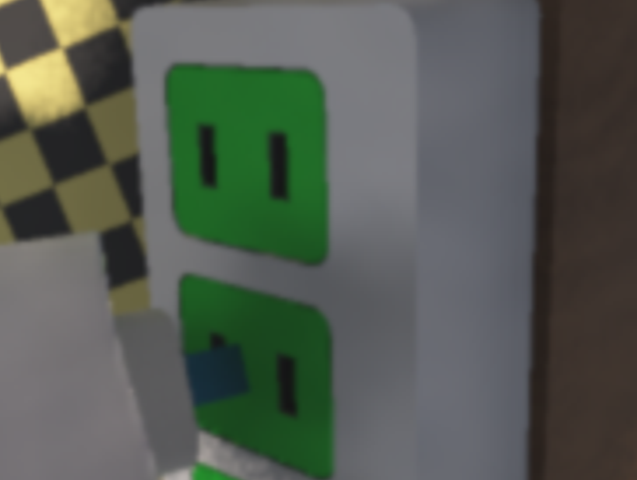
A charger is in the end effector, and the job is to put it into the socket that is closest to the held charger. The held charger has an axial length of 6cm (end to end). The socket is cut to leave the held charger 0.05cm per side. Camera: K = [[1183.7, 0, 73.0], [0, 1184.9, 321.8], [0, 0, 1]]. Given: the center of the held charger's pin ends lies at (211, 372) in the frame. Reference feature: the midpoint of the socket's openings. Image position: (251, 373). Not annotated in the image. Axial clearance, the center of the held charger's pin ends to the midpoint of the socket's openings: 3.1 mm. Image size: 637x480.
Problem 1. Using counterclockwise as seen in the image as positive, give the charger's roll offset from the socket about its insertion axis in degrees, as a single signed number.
19.5
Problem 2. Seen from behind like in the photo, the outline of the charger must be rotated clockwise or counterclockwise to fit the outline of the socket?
clockwise
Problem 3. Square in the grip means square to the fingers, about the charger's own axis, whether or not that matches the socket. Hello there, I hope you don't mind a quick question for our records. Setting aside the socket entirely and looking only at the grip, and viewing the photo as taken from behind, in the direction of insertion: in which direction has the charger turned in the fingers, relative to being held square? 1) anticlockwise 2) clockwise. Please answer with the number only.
1
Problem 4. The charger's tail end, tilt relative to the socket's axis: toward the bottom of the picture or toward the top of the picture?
Up
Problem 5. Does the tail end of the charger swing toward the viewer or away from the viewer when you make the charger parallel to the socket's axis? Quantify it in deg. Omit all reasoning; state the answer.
2.5° away
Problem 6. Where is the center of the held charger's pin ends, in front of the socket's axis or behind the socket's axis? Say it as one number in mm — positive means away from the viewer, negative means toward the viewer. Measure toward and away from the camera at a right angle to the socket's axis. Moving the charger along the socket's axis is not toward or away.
+4
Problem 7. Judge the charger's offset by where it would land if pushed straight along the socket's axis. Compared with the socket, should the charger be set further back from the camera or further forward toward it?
Further forward
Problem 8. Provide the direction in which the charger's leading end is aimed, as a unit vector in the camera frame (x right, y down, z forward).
[0.82, -0.16, 0.55]
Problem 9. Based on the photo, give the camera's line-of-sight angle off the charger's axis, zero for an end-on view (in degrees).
51.0
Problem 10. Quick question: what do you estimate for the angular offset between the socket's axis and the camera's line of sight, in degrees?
51.6
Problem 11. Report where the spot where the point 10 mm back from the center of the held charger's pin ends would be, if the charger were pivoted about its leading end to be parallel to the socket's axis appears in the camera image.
(151, 393)
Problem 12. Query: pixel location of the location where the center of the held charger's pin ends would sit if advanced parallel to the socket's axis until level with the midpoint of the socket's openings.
(229, 366)
